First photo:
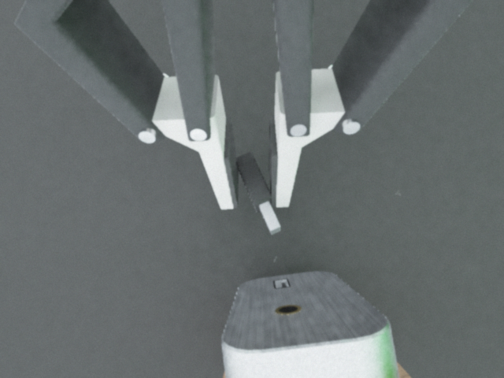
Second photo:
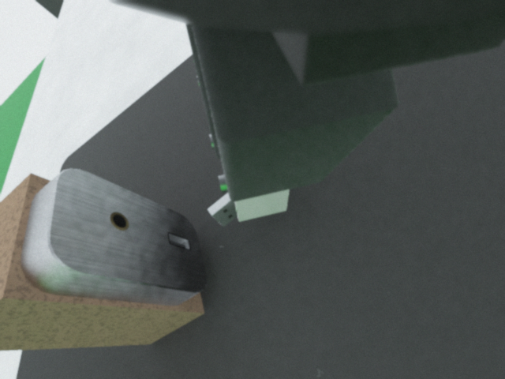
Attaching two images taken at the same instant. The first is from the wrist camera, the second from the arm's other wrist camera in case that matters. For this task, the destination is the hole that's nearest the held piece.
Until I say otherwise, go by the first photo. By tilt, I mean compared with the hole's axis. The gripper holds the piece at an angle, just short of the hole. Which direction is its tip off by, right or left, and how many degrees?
Right, 16.0 degrees

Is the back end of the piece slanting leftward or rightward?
It slants leftward.

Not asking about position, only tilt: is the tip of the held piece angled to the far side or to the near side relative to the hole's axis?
Near side

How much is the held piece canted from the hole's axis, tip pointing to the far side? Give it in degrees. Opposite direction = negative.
-12.2

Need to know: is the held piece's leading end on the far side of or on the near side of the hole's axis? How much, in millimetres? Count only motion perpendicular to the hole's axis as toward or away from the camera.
0.0 mm

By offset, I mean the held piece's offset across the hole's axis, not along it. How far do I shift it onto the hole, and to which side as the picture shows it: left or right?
0.8 mm to the left

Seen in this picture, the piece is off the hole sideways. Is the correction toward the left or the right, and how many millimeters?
Toward the left, 0.8 mm
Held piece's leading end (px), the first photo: (275, 231)
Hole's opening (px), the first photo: (281, 283)
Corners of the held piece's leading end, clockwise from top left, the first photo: (270, 231), (280, 226), (280, 230), (271, 235)
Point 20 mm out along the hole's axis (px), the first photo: (274, 235)
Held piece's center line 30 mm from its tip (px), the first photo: (248, 171)
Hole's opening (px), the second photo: (179, 241)
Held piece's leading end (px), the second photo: (215, 218)
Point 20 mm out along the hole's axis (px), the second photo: (211, 219)
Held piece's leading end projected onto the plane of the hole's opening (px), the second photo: (179, 243)
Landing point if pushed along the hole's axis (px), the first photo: (283, 283)
